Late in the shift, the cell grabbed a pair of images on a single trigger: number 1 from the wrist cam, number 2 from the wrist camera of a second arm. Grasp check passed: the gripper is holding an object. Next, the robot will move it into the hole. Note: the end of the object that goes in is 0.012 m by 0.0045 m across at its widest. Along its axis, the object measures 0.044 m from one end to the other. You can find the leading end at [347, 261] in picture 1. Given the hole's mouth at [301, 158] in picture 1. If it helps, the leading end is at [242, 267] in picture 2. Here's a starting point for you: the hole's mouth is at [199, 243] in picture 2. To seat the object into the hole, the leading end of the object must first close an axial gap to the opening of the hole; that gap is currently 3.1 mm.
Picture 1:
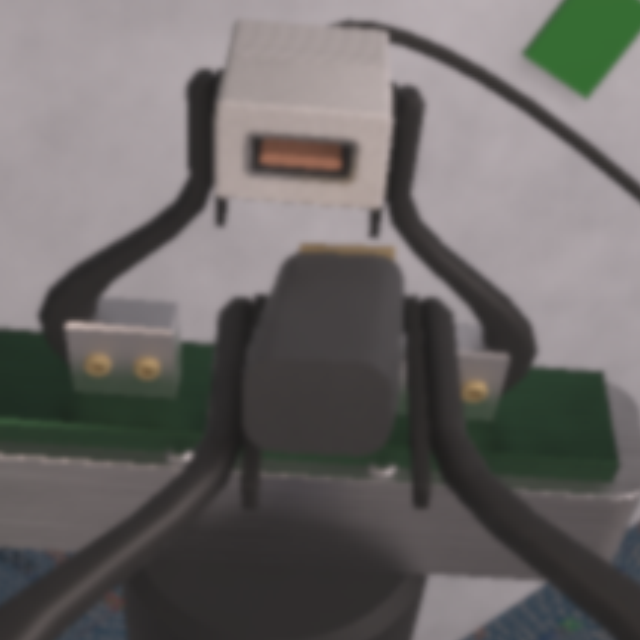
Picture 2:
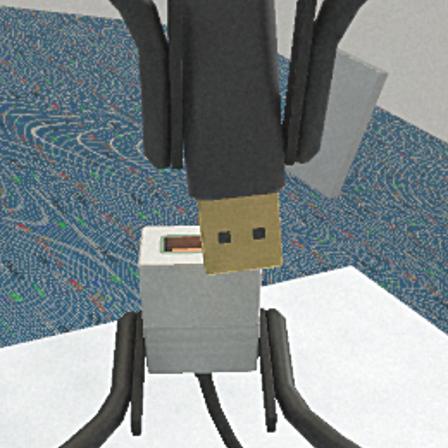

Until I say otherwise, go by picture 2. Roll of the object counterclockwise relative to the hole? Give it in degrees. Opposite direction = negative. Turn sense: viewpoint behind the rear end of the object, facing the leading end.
4
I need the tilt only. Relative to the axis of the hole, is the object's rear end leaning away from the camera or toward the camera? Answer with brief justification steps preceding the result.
If it were straight, the object would be seen about 56° from end-on
It's seen about 73° from end-on
Its rear end leans 73 - 56 = 17° away from the camera, so its leading end points toward the camera
Answer: away
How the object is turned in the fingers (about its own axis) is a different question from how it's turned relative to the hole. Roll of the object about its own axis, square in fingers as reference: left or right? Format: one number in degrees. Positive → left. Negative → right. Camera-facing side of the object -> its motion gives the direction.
1
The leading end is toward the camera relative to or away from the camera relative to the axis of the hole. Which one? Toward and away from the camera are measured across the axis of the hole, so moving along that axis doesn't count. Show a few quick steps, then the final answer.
Picture 2: leading end at [242, 267], hole at [199, 243]
Picture 1: leading end at [347, 261], hole at [301, 158]
Let g be the gap along the axis, d the offset away from picture 2's camera, and s the offset to the right in picture 2
s ≈ 7.2 mm
In picture 2 it looks -3.8 mm out along the axis: 0.85 g + 0.52 d - 0.02 s = -3.8
In picture 1 it looks 12.2 mm out along the axis: 0.5 g - 0.87 d + 0.02 s = 12.2
Solving: g = 3.1 mm, d = -12.1 mm
Answer: toward
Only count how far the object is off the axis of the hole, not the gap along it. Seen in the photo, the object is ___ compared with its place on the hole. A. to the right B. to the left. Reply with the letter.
A
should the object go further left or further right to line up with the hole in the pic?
further left
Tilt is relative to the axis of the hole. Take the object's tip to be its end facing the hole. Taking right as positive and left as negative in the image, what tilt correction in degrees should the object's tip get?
-5°
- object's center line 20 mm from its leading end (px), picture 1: [335, 316]
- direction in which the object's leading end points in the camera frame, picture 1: [0.07, -0.32, 0.95]
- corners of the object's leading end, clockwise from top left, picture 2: [203, 267], [277, 258], [283, 266], [206, 275]
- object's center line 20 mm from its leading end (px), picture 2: [231, 138]
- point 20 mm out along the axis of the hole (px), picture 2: [196, 135]
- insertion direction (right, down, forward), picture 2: [0.01, 0.81, 0.58]
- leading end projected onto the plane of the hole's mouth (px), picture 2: [242, 283]
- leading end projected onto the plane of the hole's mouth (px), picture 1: [347, 247]
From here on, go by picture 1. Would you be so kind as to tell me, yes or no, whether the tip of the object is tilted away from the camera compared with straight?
Yes
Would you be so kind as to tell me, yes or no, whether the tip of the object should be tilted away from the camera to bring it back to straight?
No
